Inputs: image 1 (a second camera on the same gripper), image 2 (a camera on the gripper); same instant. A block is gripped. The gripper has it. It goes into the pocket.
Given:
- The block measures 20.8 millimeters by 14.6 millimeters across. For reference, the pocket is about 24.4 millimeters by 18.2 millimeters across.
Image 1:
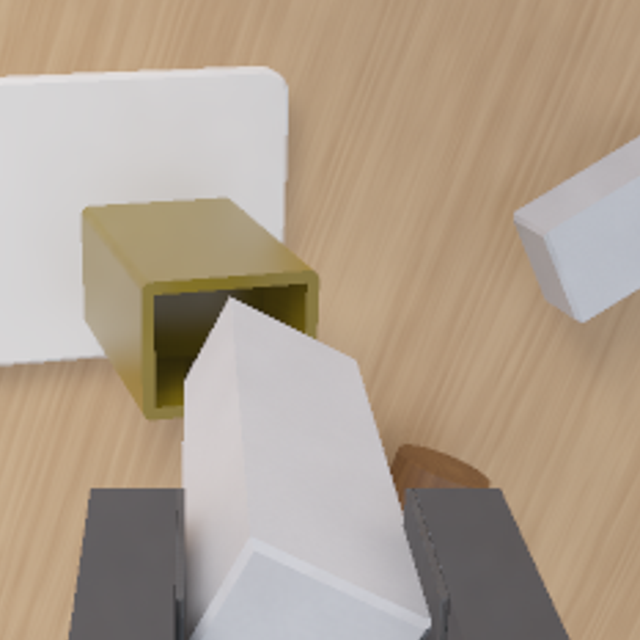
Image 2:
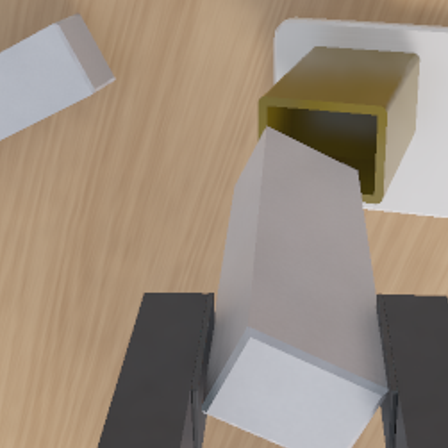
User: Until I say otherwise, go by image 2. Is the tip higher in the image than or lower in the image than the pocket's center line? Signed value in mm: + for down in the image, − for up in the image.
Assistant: 1.0
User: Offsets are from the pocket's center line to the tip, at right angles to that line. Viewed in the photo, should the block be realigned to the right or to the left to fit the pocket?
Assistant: Right
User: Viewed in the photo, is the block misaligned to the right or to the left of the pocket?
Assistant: Left
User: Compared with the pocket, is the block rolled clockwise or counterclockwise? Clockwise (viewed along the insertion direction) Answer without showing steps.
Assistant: clockwise
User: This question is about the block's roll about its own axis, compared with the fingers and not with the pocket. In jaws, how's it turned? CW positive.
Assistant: +27.1°
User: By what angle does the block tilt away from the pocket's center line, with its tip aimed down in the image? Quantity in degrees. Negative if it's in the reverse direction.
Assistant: -0.7
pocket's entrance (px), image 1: (230, 346)
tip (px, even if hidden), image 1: (269, 369)
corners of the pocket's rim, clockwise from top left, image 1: (153, 295), (307, 283), (303, 394), (155, 408)
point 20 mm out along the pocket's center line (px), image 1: (269, 390)
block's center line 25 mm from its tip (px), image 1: (278, 432)
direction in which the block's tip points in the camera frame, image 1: [0.00, -0.44, 0.90]
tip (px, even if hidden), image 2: (295, 177)
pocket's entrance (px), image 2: (320, 150)
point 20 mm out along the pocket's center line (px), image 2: (297, 183)
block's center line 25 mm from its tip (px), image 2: (295, 227)
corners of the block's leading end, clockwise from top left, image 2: (268, 129), (351, 171), (322, 222), (240, 182)
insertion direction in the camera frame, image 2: [0.26, -0.41, 0.88]
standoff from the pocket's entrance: 14.3 mm
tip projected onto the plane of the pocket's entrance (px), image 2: (312, 154)
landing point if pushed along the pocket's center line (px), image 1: (242, 338)
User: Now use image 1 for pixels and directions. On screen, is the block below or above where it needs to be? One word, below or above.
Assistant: above
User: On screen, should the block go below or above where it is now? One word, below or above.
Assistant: below
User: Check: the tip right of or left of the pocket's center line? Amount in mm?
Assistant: 1.8 mm right
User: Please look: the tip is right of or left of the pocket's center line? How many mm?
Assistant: 1.8 mm right
